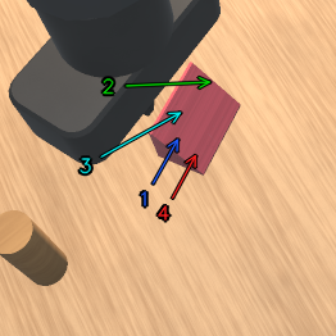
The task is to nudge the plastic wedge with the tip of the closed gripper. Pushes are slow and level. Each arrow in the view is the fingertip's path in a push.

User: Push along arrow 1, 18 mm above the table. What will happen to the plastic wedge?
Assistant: It slides along with almost no turn.
